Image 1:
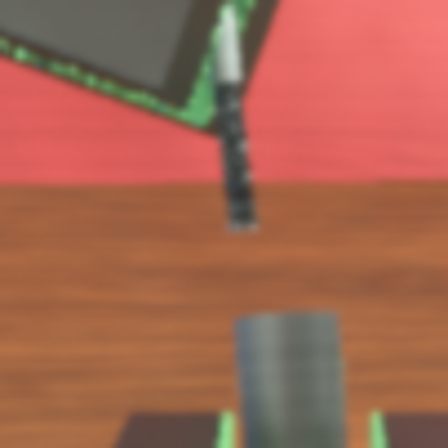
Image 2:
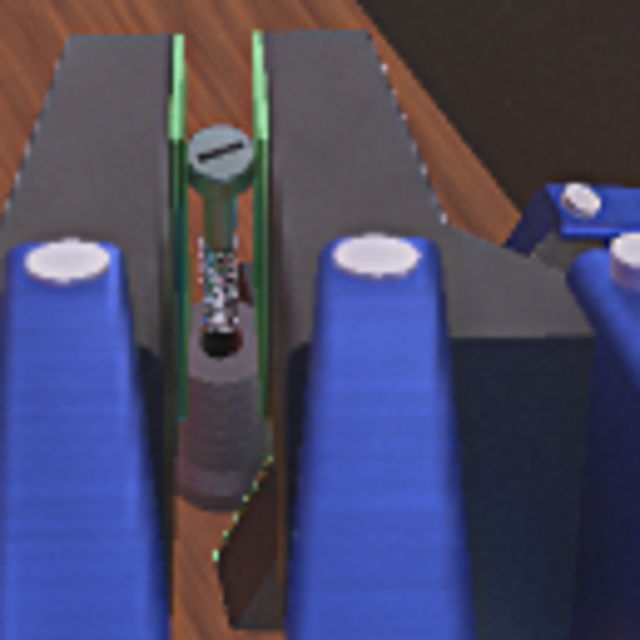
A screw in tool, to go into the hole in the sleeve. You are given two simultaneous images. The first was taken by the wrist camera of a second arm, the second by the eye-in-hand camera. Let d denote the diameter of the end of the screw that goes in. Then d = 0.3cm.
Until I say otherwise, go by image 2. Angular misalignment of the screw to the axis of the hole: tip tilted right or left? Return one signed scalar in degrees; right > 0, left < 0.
-1
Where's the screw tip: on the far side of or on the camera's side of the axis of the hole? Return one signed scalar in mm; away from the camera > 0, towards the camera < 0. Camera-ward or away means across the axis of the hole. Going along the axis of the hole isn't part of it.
-3.3
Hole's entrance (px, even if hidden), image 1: [286, 316]
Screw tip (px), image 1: [244, 229]
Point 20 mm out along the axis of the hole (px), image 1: [269, 93]
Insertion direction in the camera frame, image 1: [0.07, 1.00, 0.05]
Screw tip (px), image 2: [218, 319]
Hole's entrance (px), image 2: [220, 340]
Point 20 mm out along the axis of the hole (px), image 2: [217, 208]
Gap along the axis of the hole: 8.2 mm
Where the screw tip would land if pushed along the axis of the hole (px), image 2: [219, 369]
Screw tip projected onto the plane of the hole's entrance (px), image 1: [251, 320]
